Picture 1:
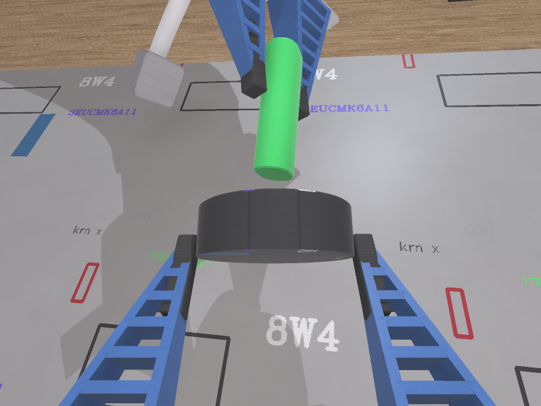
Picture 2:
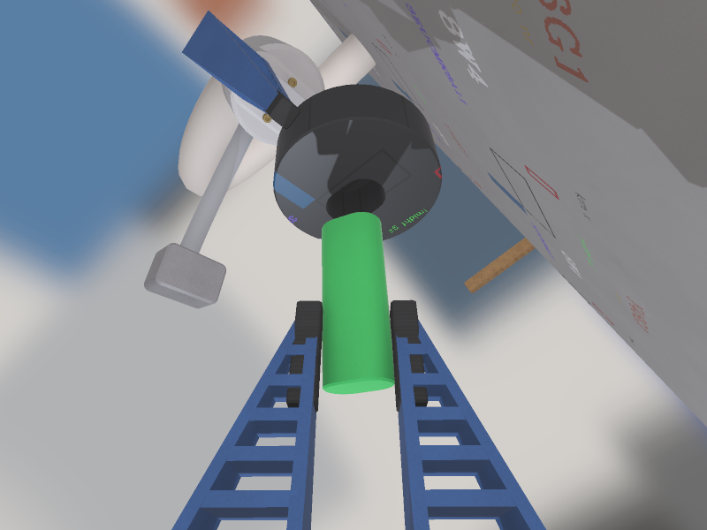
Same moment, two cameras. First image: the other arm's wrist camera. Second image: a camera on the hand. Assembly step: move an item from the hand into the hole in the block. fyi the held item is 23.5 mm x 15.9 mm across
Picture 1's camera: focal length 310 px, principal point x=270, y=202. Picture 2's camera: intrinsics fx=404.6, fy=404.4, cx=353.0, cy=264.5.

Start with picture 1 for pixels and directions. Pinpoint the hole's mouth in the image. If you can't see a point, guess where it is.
x=281, y=208

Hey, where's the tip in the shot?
x=273, y=174

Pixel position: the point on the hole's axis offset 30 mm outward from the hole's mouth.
x=281, y=145

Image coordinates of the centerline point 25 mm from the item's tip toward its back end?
x=278, y=122

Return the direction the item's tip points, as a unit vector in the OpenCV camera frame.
[-0.09, 0.98, -0.16]

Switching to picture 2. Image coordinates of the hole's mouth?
x=355, y=201

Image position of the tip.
x=351, y=226

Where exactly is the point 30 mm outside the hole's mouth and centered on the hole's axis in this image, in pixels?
x=359, y=259

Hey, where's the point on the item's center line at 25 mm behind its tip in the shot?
x=353, y=284

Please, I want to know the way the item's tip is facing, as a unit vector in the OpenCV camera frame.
[-0.04, -0.87, 0.49]

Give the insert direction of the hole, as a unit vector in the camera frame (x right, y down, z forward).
[-0.05, -0.80, 0.60]

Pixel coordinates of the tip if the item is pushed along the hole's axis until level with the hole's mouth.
x=349, y=198

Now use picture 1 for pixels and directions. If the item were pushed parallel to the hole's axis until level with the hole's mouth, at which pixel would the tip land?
x=274, y=208

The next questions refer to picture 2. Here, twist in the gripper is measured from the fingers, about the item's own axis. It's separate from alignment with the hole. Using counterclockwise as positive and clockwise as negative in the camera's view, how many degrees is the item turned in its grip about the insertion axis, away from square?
+25°

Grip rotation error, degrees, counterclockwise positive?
+25°

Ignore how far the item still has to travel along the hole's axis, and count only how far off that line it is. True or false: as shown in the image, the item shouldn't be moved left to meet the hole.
True

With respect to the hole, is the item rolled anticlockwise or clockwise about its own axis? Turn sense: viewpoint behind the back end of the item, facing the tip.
clockwise

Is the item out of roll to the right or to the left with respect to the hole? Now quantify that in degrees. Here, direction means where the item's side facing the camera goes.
18° right

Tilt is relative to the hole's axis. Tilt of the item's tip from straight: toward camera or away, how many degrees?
Toward, 8°

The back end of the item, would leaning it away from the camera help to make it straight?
No

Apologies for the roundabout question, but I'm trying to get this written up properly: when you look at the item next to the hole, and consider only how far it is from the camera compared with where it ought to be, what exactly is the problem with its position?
It's too close to the camera

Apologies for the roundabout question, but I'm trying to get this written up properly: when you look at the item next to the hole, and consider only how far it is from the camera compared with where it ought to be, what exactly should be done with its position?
Move it farther from the camera

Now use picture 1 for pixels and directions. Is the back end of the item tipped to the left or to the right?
right

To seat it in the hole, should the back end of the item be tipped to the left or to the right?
left
